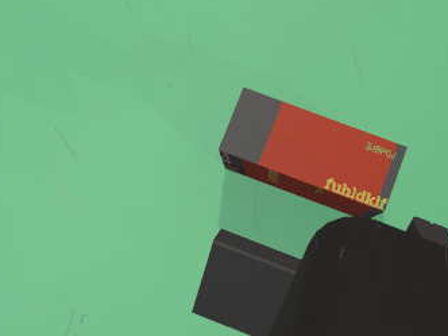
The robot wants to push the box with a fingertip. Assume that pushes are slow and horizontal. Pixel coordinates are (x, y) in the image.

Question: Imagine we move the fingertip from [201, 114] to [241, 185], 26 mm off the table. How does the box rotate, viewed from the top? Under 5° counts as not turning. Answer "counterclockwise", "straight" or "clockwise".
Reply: counterclockwise

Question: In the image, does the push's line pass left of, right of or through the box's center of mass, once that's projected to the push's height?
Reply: Left of it

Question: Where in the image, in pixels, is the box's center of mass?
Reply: [308, 158]

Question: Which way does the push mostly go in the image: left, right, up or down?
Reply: down
